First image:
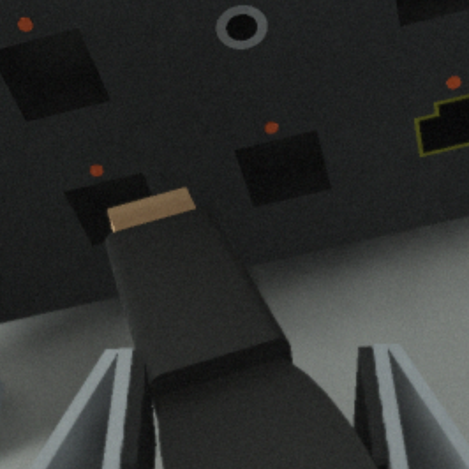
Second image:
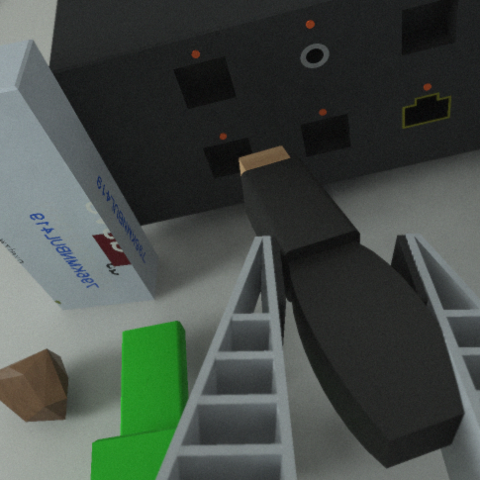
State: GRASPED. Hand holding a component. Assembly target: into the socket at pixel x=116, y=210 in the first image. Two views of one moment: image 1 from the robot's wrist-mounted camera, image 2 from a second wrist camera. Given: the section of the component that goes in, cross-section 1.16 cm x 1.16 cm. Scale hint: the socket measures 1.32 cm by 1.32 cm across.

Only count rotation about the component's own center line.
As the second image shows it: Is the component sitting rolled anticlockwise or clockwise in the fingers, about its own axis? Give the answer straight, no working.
Anticlockwise
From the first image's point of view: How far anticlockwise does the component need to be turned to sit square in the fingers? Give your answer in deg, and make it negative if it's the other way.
-7
